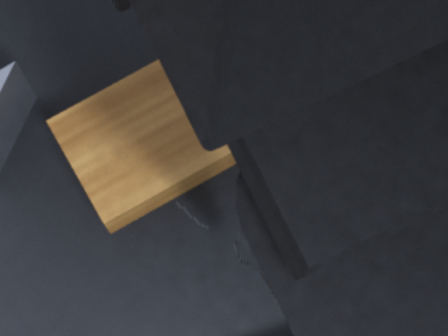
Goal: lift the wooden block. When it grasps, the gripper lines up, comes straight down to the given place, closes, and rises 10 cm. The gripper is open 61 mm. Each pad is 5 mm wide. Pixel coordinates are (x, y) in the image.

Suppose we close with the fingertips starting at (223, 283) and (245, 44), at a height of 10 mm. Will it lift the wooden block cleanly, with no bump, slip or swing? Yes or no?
No
